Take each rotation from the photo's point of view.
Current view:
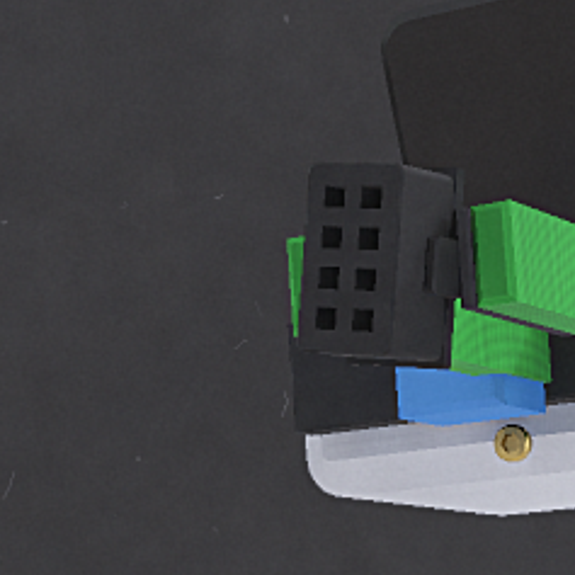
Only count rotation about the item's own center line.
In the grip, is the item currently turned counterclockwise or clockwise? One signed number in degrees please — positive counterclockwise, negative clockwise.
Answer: -11

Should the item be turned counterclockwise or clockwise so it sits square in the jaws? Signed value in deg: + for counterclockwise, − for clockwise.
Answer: 11
